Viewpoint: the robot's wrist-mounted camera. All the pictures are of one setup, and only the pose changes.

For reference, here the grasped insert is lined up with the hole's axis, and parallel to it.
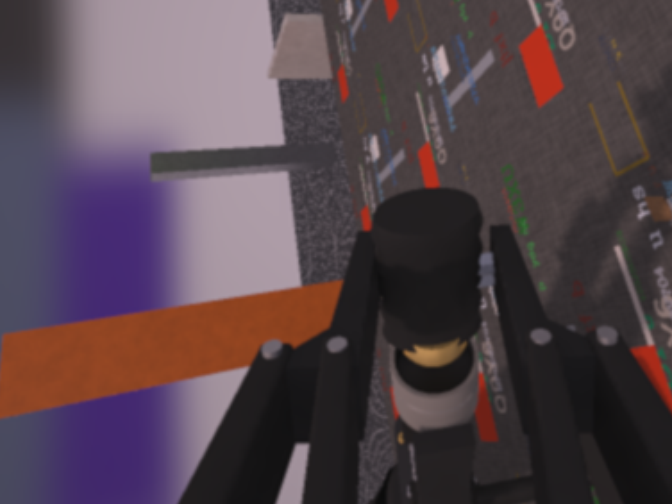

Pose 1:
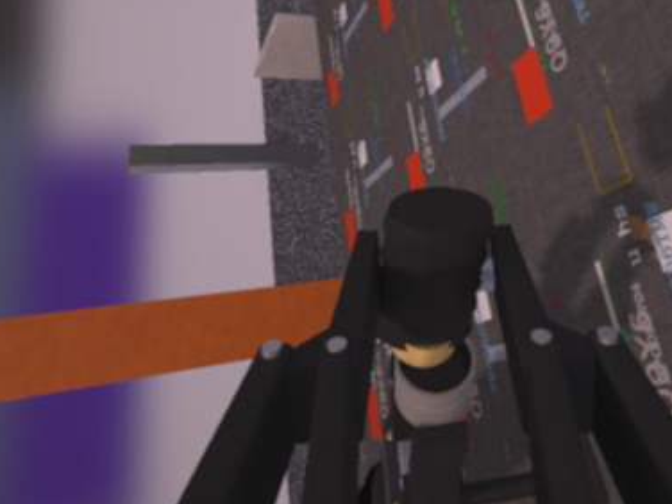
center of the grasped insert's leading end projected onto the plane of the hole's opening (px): (420, 388)
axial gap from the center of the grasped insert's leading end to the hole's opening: 2.92 cm

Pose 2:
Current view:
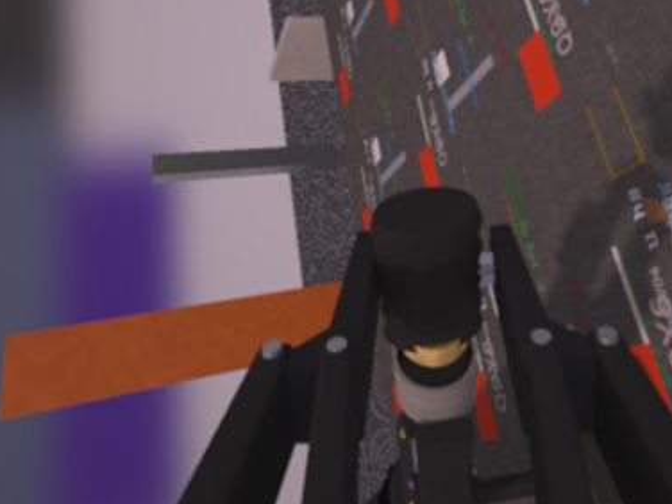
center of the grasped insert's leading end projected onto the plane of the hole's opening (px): (435, 369)
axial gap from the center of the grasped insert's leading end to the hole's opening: 1.87 cm

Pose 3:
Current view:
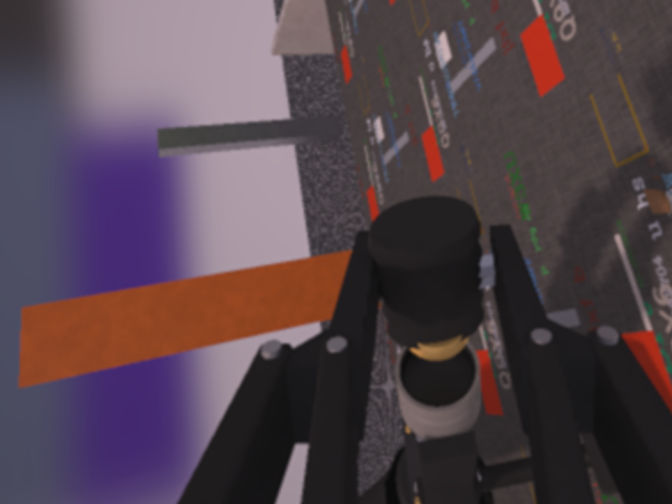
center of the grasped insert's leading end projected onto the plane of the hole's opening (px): (439, 364)
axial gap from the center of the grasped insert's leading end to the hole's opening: 2.24 cm

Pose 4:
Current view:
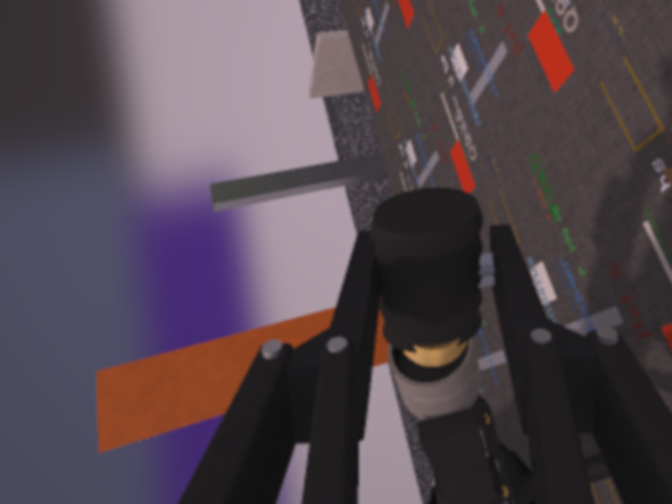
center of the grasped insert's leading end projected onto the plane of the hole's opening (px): (439, 359)
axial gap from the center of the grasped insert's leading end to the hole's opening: 1.28 cm

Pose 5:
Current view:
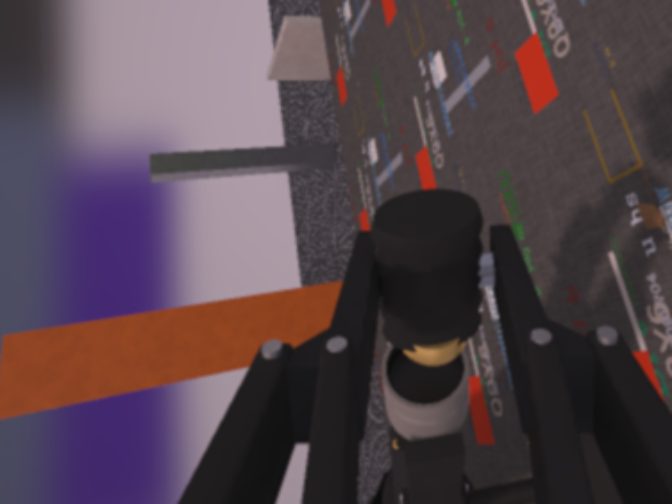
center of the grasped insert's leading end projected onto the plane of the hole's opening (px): (434, 366)
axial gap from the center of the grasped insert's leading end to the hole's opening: 1.77 cm

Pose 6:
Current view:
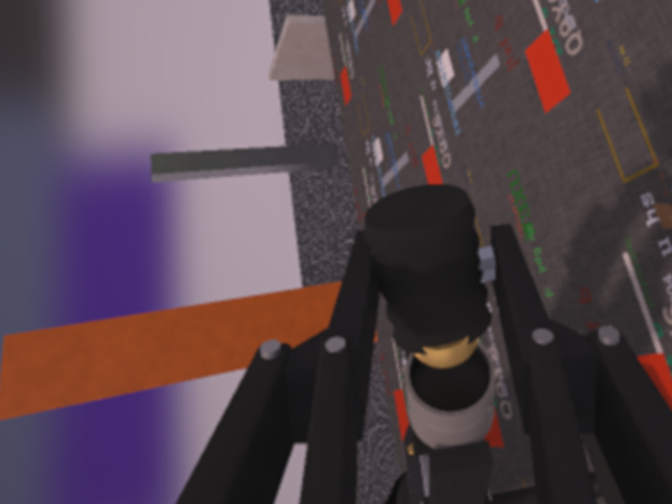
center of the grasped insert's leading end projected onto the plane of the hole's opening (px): (445, 363)
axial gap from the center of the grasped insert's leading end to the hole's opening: 1.39 cm

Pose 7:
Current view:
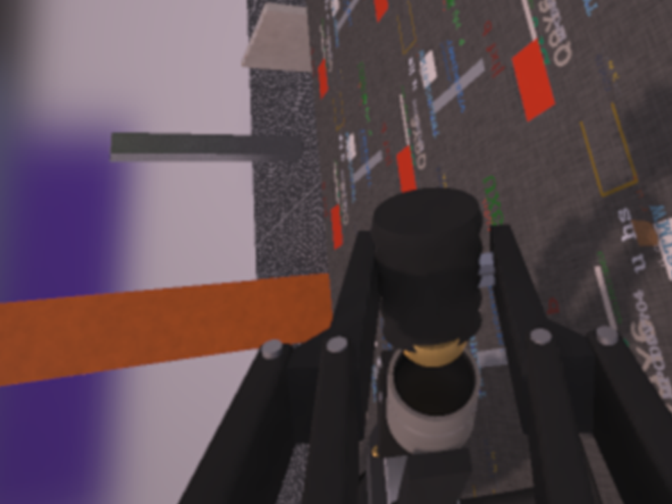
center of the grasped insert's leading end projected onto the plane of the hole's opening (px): (431, 354)
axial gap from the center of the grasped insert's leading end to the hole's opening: 0.98 cm
